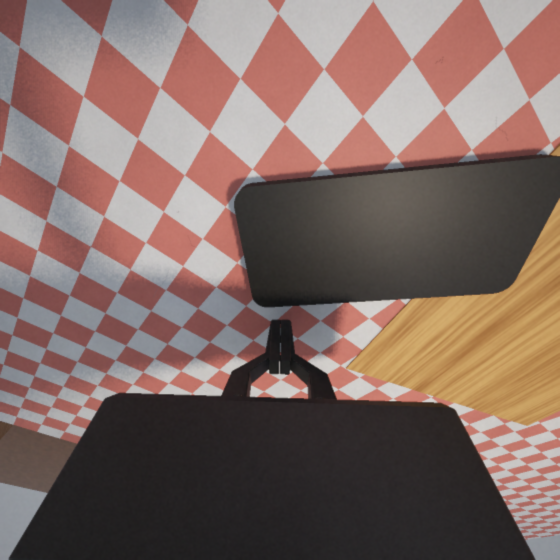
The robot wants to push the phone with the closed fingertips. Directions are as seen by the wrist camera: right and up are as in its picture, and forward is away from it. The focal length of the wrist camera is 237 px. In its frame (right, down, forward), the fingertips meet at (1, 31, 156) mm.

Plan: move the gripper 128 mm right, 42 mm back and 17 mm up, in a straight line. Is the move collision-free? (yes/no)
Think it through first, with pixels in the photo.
Path of the gripper's tip: (280, 326) to (548, 307)
Height above the table: 4 mm to 28 mm
Nothing is in the way.
Answer: yes

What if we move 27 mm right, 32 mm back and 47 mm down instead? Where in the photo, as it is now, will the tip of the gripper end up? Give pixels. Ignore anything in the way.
(332, 428)
